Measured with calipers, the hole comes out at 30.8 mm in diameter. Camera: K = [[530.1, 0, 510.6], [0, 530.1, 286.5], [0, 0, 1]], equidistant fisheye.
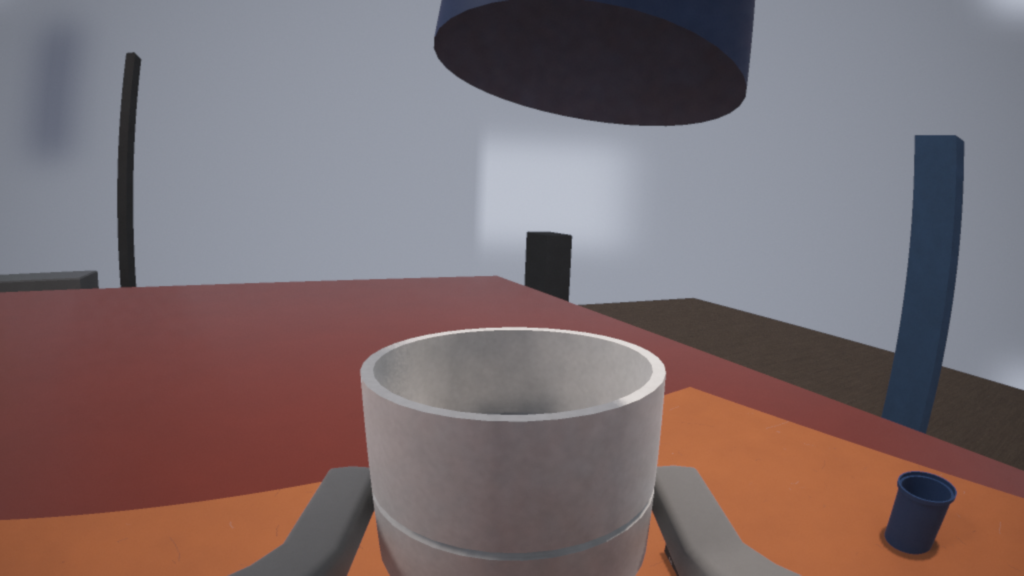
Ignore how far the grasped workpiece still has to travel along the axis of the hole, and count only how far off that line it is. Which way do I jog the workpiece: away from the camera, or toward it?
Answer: away
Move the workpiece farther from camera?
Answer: Yes
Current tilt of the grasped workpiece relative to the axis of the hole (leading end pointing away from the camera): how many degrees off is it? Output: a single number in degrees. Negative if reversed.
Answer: -7
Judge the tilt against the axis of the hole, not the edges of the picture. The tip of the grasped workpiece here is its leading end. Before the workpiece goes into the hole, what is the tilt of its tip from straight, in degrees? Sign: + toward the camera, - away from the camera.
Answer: +7°
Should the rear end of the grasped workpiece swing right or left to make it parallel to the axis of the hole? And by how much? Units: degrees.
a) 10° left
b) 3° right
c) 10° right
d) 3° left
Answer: a
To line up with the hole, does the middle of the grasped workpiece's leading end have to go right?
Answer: No
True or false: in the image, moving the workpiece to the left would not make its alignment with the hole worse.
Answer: True
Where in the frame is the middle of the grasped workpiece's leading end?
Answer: x=588, y=76
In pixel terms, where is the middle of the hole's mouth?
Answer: x=512, y=361
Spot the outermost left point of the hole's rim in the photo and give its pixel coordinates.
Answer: x=379, y=357
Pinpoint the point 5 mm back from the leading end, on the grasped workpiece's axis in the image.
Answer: x=596, y=27
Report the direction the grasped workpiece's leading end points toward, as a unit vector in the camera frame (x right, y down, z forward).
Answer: [-0.17, 0.98, 0.05]
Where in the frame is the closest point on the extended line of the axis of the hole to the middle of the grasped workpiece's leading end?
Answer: x=512, y=97
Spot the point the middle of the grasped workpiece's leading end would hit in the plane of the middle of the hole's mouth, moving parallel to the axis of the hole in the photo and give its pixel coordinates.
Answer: x=585, y=392
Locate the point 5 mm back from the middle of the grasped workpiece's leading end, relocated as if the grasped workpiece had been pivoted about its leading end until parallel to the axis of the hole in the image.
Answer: x=587, y=24
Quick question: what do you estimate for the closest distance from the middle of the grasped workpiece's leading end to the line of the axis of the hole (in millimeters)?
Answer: 12.0 mm
